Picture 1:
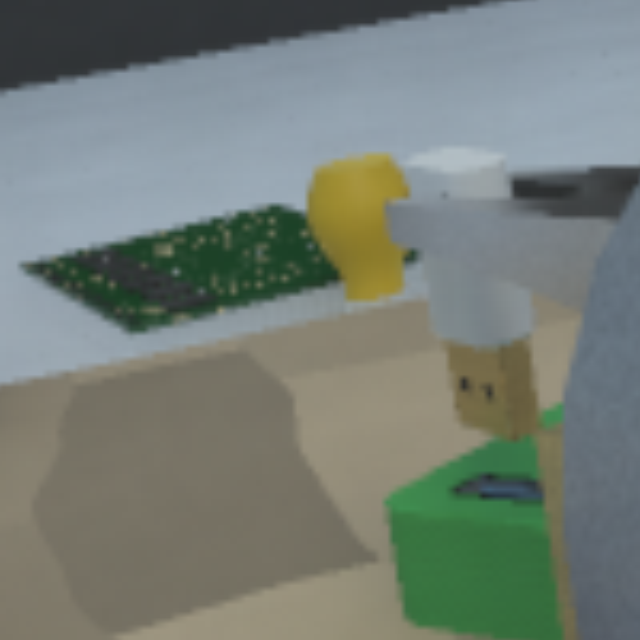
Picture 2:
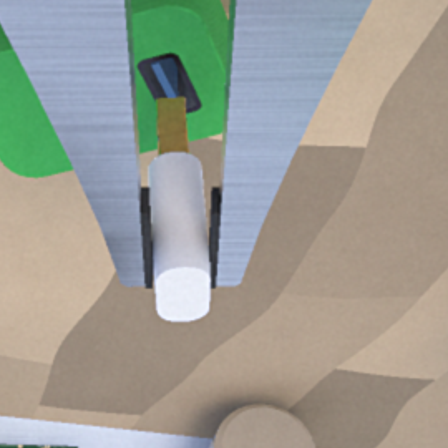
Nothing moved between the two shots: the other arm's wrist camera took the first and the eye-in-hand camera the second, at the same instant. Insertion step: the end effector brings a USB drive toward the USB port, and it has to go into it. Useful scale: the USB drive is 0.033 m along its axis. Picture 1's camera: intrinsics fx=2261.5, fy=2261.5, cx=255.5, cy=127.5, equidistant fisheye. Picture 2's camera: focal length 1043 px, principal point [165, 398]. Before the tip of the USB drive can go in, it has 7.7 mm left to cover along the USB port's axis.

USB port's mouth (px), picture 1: [508, 488]
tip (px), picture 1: [500, 427]
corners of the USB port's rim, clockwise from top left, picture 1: [455, 491], [481, 477], [562, 485], [537, 499]
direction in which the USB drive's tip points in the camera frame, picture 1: [0.19, 0.96, 0.19]
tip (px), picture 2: [170, 123]
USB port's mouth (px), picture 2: [170, 86]
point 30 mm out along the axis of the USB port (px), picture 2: [174, 238]
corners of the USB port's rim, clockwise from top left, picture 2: [143, 64], [172, 56], [196, 106], [168, 113]
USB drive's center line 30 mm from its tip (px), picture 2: [181, 277]
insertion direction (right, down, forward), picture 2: [-0.02, -0.91, 0.42]
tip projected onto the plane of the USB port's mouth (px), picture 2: [169, 85]
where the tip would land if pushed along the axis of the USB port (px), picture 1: [510, 488]

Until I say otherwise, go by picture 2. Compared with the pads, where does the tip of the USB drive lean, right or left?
left

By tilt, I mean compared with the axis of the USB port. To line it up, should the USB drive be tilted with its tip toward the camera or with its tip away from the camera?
Tilt it 2° with its tip toward the camera.

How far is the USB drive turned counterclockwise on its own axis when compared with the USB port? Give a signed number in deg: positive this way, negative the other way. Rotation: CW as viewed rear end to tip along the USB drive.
-19

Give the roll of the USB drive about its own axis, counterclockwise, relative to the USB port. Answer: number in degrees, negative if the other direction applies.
-19

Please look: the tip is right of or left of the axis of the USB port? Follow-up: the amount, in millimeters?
left, 0.1 mm
